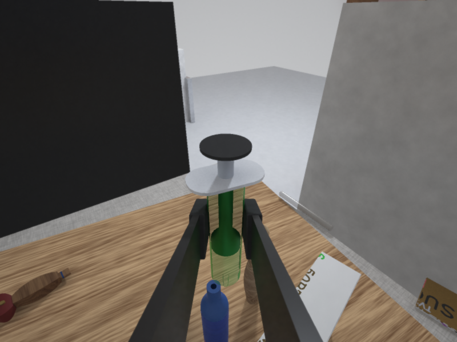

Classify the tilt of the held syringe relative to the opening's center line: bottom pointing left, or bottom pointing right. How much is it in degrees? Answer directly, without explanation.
0 deg
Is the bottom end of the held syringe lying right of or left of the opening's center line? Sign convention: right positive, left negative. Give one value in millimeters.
8
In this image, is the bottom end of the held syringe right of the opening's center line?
Yes
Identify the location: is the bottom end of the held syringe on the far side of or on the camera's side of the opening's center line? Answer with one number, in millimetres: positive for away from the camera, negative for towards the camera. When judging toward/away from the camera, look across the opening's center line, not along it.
-8
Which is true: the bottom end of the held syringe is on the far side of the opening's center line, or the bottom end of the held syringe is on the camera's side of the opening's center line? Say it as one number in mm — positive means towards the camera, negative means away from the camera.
8
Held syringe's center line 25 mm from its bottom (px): (225, 261)
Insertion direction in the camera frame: [0.00, 0.83, 0.56]
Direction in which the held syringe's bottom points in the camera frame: [0.00, 0.83, 0.56]
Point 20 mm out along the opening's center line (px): (212, 269)
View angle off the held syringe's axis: 31 deg
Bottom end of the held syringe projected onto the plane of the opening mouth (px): (225, 296)
